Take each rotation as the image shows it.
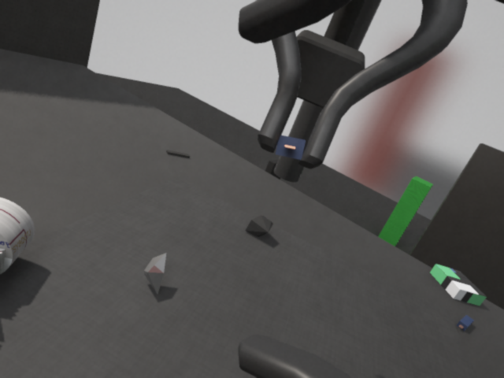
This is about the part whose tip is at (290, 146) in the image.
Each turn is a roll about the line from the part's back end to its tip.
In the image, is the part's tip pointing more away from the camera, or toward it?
toward
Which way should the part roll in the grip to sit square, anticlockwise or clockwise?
clockwise
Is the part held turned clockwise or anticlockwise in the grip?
anticlockwise
